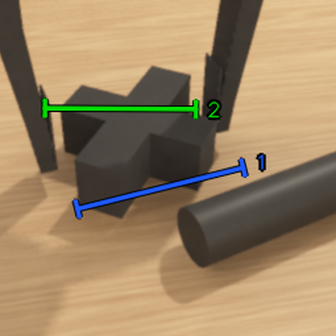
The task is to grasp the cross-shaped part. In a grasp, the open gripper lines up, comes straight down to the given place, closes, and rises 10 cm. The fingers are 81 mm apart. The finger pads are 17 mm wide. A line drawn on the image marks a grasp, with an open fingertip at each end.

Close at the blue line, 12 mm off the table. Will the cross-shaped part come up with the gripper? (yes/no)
no
